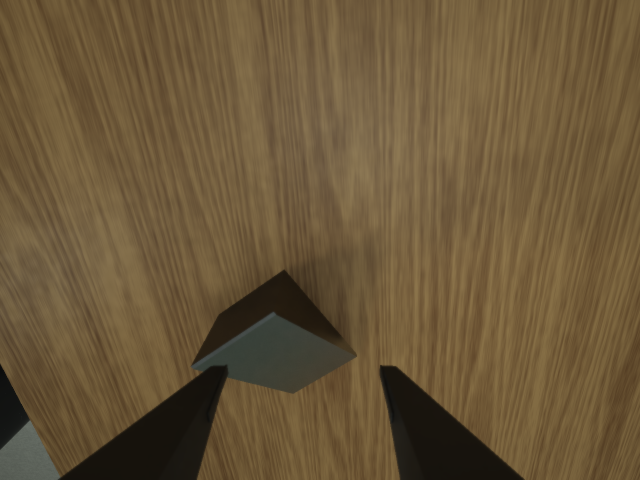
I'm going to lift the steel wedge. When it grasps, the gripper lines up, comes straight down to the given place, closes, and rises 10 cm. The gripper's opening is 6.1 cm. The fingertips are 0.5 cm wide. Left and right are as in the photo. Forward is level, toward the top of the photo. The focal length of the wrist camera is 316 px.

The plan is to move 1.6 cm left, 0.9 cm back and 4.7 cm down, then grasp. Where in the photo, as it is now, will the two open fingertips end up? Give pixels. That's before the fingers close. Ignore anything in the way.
(223, 319) and (333, 319)

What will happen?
A finger hits the steel wedge on the way in.
